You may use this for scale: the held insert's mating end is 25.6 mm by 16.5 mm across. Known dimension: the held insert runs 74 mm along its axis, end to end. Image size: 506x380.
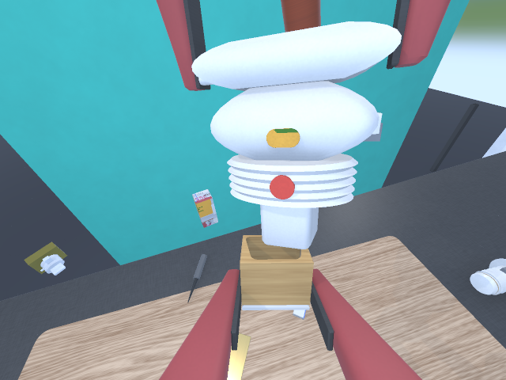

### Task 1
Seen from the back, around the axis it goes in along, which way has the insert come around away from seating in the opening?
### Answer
Clockwise
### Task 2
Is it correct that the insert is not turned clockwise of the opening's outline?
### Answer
No
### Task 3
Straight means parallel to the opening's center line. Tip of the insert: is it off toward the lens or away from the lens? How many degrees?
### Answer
Away from the lens, 3°
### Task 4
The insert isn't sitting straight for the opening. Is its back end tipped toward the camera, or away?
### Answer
Toward
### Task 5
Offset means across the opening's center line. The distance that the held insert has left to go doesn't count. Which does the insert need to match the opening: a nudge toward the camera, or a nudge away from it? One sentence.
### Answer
It needs a nudge toward the camera.
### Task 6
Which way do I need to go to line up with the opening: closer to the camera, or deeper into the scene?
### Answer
Closer to the camera.
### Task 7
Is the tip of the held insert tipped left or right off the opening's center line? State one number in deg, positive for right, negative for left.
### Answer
2
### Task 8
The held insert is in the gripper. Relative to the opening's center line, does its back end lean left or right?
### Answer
left
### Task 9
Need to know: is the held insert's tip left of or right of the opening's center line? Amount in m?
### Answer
0.0056 m right
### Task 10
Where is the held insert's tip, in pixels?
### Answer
(287, 236)
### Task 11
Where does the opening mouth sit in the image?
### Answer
(274, 246)
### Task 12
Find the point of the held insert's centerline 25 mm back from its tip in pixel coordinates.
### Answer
(287, 184)
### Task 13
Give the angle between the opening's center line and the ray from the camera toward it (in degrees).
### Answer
55
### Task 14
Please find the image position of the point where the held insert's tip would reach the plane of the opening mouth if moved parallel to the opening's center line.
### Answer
(287, 242)
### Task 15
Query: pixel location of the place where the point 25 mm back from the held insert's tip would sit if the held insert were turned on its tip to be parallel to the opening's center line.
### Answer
(289, 183)
